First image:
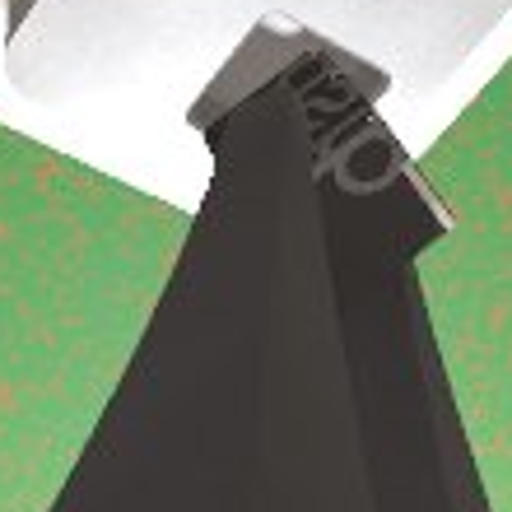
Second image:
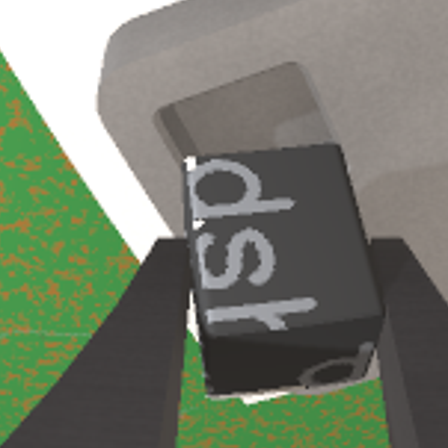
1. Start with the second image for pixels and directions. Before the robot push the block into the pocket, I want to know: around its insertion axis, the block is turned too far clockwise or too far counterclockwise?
Too far clockwise
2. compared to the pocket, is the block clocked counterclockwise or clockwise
clockwise
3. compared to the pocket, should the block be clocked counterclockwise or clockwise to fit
counterclockwise
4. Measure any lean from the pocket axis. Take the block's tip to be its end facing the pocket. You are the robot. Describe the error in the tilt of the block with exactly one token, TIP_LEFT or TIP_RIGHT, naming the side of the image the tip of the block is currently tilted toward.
TIP_LEFT
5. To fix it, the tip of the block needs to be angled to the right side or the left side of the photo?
It needs to be angled to the right side.
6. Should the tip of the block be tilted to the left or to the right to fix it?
The tip should be tilted to the right.
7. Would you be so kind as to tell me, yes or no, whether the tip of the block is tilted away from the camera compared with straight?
No
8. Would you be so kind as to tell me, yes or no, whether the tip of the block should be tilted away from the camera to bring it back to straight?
Yes
